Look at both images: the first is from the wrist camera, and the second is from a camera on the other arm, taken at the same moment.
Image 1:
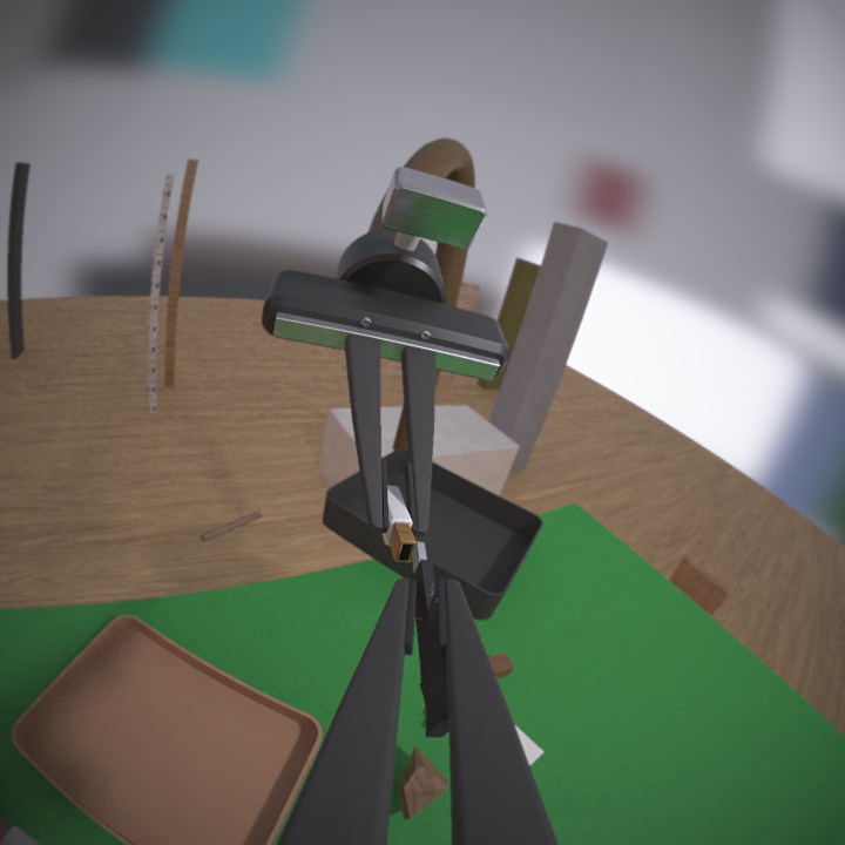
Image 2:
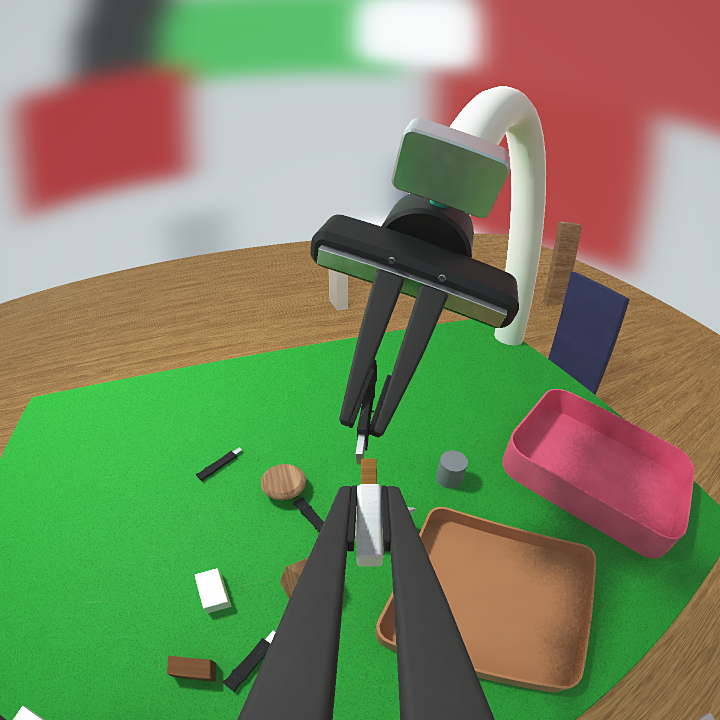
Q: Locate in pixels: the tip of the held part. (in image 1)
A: (417, 548)
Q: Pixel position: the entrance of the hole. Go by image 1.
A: (405, 552)
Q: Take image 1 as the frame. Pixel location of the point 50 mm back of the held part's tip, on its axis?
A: (434, 672)
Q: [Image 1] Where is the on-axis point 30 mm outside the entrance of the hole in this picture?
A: (426, 609)
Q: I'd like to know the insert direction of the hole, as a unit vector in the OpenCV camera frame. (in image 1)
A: [-0.24, -0.32, 0.92]
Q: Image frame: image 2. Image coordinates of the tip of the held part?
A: (359, 459)
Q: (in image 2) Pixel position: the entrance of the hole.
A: (368, 464)
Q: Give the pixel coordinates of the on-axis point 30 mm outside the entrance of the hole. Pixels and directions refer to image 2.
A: (367, 409)
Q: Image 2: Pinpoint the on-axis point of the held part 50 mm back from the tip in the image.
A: (369, 388)
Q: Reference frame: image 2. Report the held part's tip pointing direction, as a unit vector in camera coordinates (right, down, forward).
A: [-0.10, 0.50, -0.86]
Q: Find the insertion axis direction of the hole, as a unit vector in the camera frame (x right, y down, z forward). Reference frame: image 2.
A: [0.00, 0.65, -0.76]
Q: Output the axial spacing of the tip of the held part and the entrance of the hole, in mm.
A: 0.8 mm
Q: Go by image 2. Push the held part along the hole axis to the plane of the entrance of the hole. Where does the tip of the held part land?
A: (359, 460)
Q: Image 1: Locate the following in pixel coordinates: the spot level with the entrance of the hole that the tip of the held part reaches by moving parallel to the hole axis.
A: (417, 546)
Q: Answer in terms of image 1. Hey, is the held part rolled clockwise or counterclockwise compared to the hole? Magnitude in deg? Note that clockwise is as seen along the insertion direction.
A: clockwise, 3°
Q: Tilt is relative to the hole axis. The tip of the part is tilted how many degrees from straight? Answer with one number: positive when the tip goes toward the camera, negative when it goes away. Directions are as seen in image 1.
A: +7°
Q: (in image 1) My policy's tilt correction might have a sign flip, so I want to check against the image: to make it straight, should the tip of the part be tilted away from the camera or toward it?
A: The tip should be tilted away from the camera.
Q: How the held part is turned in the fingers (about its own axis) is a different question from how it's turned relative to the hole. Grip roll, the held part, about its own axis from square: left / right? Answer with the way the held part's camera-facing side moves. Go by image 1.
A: right
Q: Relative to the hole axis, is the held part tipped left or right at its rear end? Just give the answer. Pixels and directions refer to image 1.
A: left
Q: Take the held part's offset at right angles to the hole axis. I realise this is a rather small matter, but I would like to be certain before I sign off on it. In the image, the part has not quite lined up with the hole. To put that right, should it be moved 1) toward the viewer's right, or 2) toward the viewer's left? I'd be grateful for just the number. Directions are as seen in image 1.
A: 2
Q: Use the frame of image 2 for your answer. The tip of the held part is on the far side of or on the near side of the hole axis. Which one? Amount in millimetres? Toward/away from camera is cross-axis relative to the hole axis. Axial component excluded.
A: near side, 2.8 mm
